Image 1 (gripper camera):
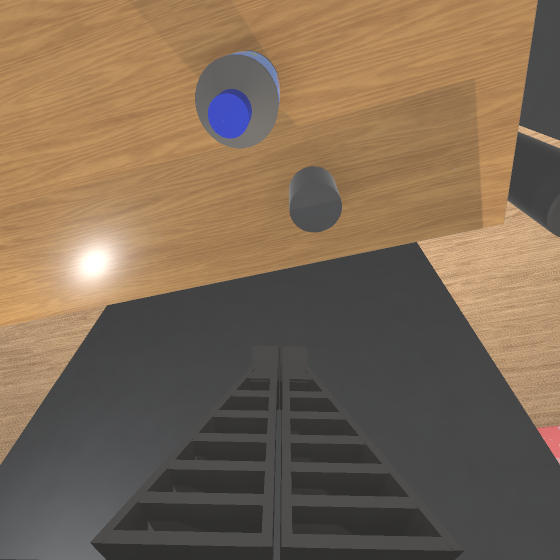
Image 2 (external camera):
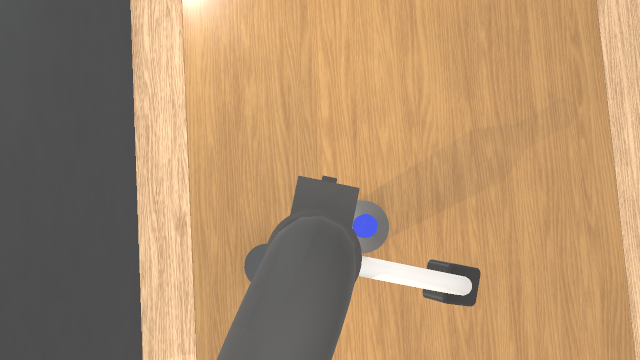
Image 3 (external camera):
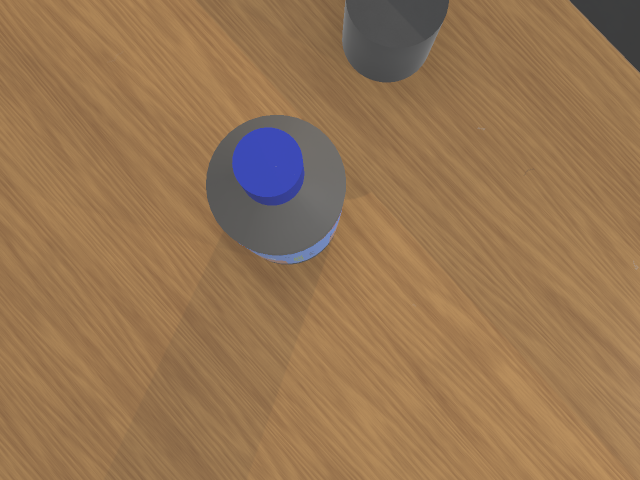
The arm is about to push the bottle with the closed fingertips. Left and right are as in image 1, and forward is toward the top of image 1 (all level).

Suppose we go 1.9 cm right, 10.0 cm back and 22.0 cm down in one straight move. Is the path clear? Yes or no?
Yes
